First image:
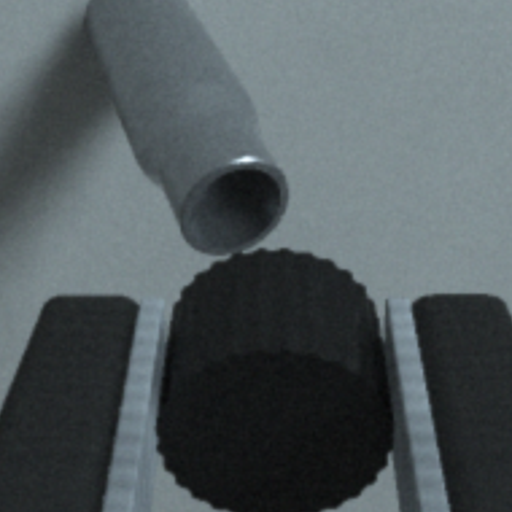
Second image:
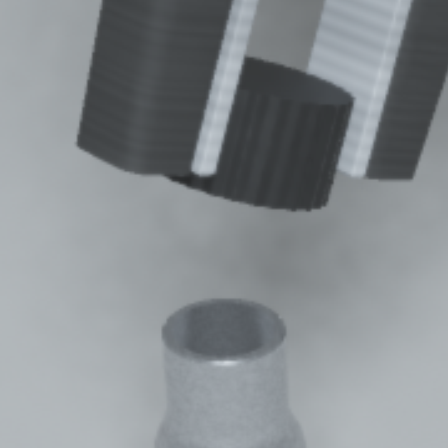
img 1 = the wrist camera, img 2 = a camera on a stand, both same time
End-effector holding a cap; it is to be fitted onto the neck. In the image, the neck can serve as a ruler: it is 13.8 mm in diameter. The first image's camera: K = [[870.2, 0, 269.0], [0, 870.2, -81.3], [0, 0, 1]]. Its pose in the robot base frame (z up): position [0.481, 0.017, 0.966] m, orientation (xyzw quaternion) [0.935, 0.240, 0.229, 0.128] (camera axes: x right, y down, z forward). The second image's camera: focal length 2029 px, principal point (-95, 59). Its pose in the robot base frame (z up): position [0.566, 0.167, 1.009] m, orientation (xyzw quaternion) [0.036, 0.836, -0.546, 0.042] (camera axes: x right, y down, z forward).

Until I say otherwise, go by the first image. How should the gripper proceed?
Tilt the cap's back end 20 deg right and 8 deg away from the camera, pivoting on its leading end. Shift the cap 2 mm right and 1 mm away from the camera. Then push it straight on.
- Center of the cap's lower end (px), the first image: (274, 330)
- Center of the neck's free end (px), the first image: (236, 209)
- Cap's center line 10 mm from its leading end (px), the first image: (274, 422)
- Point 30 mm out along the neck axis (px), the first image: (350, 426)
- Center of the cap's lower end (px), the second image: (232, 177)
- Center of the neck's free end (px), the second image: (223, 329)
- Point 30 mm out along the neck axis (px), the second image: (209, 84)
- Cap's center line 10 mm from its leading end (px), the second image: (255, 89)
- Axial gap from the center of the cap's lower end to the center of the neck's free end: 18 mm
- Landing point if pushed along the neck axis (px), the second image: (240, 321)
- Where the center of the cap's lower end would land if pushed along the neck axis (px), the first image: (217, 213)
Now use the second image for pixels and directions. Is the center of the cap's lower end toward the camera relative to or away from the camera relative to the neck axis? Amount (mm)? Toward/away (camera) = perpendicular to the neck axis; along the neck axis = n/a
Away, 1 mm
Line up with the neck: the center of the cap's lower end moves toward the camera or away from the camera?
Toward
